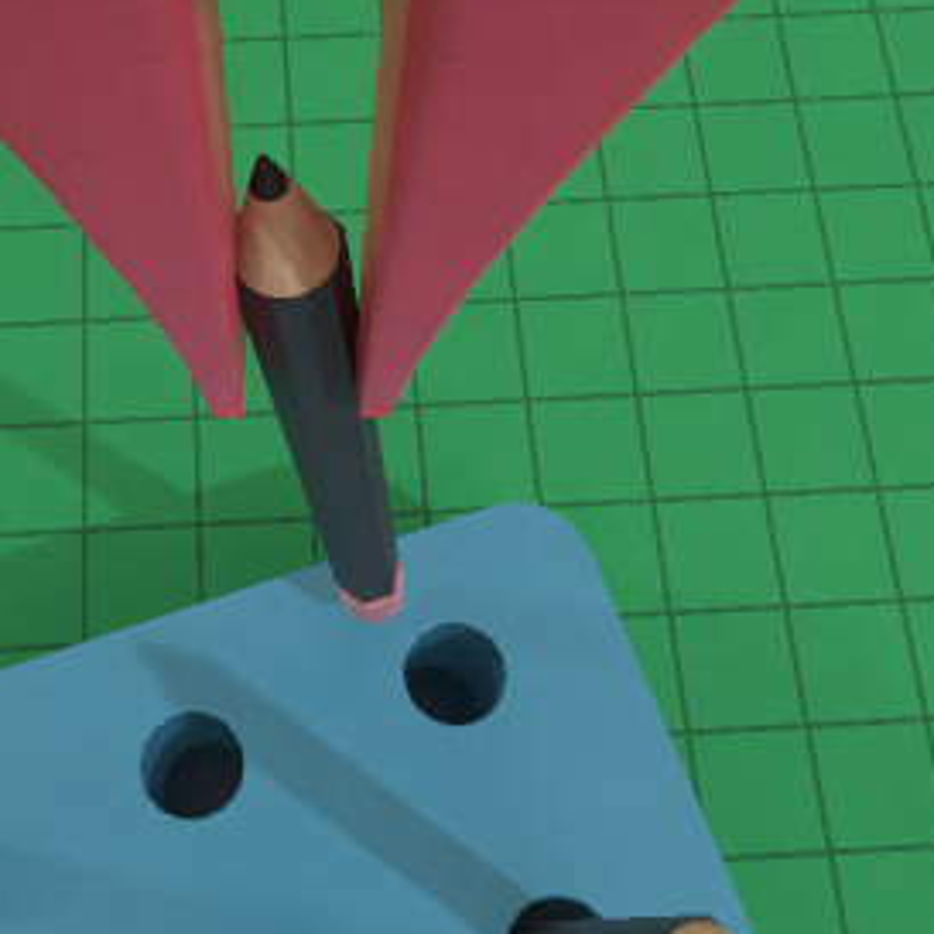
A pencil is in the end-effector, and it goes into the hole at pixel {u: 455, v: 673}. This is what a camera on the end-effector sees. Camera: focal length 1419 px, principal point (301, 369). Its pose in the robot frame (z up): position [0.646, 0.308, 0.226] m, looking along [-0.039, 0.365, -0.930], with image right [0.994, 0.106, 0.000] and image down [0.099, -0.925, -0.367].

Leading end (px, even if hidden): (373, 593)
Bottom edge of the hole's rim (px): (457, 725)
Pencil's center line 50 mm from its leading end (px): (341, 470)
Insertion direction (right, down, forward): [0.00, 0.37, 0.93]
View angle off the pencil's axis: 13°
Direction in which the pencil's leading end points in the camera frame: [0.10, 0.36, 0.93]
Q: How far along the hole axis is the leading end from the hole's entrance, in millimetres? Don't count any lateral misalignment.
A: Unclear when looking along the axis: probably 0 to 14 mm. A side view would help.
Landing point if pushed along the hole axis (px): (371, 604)
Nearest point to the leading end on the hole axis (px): (460, 664)
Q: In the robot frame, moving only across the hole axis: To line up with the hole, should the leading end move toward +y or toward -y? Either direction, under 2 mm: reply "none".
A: -y
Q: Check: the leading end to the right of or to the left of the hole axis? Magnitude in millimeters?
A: Left, 10.2 mm
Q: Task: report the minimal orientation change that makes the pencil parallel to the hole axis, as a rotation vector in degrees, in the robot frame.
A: [-1, 6, 0]
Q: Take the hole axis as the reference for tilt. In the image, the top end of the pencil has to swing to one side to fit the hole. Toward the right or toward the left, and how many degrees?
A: Toward the right, 6°
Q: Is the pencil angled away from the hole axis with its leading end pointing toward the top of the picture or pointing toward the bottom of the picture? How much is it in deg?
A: 0°
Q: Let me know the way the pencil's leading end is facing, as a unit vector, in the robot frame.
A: [0.10, 0.01, -0.99]
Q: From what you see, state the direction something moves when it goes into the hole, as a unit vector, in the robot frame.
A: [0.00, 0.00, -1.00]
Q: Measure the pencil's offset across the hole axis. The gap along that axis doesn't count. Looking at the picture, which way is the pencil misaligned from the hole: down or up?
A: Up
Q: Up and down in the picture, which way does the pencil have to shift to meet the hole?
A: Down
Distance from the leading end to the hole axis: 13.3 mm
